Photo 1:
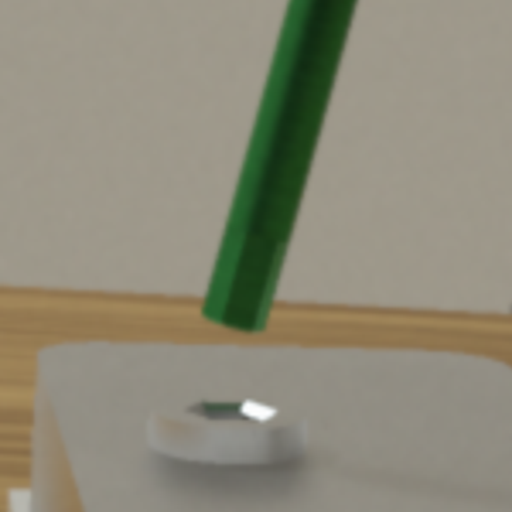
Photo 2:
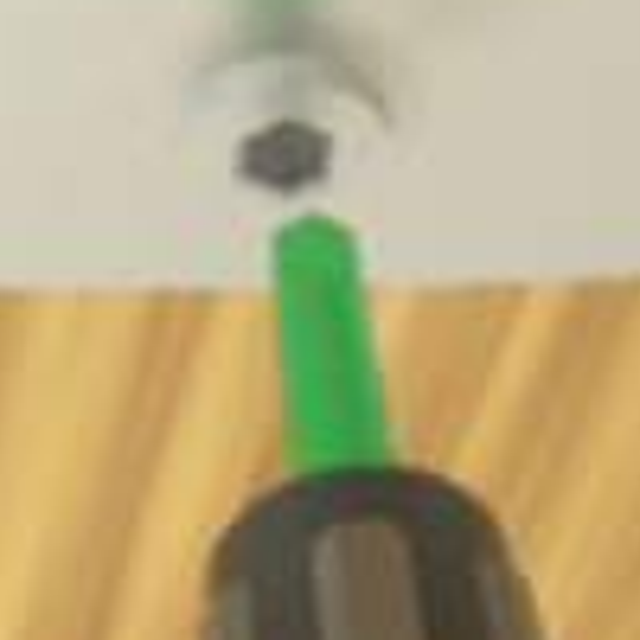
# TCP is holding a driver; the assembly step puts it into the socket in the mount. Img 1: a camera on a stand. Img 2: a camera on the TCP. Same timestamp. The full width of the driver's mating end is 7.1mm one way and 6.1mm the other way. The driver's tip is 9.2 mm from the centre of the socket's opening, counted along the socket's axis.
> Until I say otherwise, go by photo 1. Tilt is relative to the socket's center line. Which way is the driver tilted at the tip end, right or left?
Left
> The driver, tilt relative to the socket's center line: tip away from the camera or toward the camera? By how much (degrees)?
4° toward
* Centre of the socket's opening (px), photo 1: (228, 411)
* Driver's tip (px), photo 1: (231, 325)
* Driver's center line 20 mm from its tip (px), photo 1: (283, 140)
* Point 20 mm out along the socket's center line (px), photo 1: (237, 220)
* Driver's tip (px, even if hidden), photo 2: (311, 247)
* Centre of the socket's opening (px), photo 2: (287, 164)
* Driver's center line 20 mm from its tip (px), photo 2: (332, 395)
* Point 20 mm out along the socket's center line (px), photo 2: (309, 348)
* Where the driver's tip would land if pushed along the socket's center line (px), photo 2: (300, 166)
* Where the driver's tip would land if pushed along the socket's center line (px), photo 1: (227, 413)
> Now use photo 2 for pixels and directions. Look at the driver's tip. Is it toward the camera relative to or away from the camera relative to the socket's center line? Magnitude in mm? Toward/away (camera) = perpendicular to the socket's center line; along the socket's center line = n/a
0.4 mm away
